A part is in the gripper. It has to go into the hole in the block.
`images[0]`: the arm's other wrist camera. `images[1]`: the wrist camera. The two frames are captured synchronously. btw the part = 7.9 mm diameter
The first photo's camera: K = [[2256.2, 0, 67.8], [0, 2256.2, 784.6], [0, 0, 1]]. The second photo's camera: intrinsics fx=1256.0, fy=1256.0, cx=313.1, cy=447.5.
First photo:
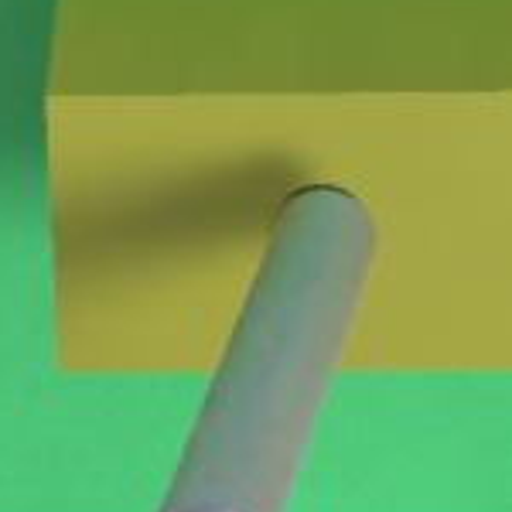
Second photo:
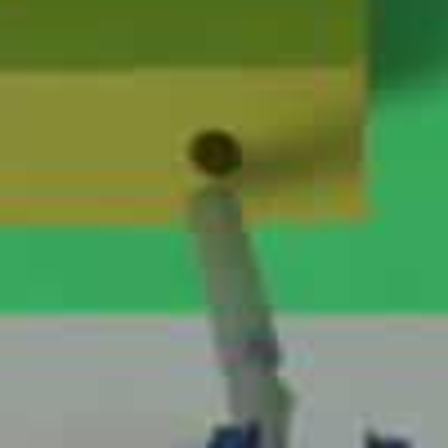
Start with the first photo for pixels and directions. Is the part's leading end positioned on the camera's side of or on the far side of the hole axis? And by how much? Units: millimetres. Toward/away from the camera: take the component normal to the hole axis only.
camera's side, 4.1 mm
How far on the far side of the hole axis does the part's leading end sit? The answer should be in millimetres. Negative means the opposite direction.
-4.1
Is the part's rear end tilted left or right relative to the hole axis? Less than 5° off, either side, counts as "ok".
left
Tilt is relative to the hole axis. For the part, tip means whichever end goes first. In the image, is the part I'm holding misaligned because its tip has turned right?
Yes
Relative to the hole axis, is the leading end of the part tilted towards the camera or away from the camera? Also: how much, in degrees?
towards, 1°
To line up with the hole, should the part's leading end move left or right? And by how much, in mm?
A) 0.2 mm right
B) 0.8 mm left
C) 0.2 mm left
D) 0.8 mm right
B
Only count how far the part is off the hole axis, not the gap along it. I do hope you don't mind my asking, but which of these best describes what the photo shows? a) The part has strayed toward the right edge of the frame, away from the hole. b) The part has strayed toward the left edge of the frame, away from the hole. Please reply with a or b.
a
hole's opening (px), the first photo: [319, 230]
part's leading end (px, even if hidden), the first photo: [328, 230]
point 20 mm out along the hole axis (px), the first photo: [328, 360]
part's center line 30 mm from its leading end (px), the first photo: [243, 456]
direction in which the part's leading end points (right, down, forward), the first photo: [0.27, -0.68, 0.68]
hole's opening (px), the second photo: [216, 154]
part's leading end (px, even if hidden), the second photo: [210, 205]
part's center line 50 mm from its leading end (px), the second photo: [261, 402]
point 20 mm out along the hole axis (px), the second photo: [200, 224]
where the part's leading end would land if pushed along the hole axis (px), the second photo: [216, 179]
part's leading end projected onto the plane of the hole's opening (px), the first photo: [325, 183]
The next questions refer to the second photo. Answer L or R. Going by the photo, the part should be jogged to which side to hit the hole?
L
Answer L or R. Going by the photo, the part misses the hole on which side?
R
